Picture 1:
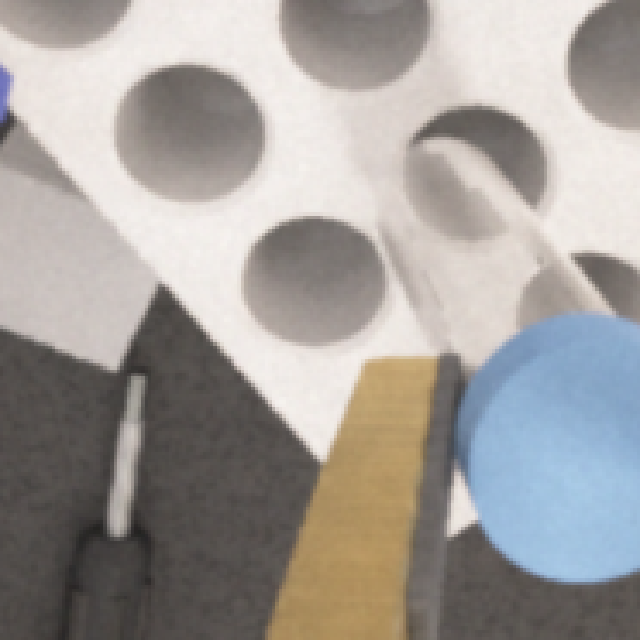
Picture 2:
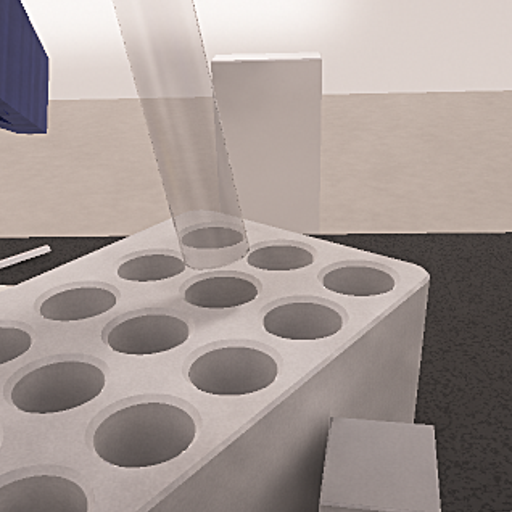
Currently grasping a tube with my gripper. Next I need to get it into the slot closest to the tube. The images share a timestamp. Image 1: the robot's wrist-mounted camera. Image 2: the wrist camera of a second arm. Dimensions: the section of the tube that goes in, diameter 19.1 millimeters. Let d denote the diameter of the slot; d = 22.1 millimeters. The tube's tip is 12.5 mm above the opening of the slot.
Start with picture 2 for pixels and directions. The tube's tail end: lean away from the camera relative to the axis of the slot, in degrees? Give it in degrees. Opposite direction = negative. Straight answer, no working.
6

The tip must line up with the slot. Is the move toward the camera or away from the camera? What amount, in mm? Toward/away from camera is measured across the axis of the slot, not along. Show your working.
Picture 2: tip at (217, 258), slot at (220, 288)
Picture 1: tip at (438, 202), slot at (475, 177)
Let g be the gap along the axis, d the offset away from picture 2's camera, and s the offset to the right in picture 2
s ≈ -0.3 mm
In picture 2 it looks 8.5 mm out along the axis: 0.89 g + 0.45 d = 8.5
In picture 1 it looks -5.4 mm across the axis (right is positive): 0.96 d - 0.29 s = -5.4
Solving: g = 12.4 mm, d = -5.7 mm
So: 5.7 mm away

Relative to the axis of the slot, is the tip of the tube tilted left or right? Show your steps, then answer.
Tip at (217, 258)
50 mm back along its center line: (171, 74)
If it were straight, that would be at (205, 72)
The difference has a component of 34.6 px left
At about 4.02 px/mm, that's 34.6 / 4.02 = 8.6 mm
Its tail end leans asin(8.6 / 50) = 10° that way, so its tip points right
So: right

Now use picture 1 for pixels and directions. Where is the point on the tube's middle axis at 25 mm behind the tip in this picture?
(468, 251)

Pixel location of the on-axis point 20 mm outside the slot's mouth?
(480, 233)

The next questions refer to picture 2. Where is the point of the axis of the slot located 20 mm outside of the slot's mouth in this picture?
(216, 225)

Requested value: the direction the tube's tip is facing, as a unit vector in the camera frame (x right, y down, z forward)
[0.21, 0.89, 0.41]

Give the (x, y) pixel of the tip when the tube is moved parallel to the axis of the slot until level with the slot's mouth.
(220, 297)

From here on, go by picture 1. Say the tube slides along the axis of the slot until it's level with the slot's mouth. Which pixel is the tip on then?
(437, 169)

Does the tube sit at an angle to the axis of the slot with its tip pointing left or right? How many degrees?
8° left

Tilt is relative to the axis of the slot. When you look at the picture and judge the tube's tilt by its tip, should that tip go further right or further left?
The tip should go further right.

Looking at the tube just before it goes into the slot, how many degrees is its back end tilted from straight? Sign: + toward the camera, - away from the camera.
+8°
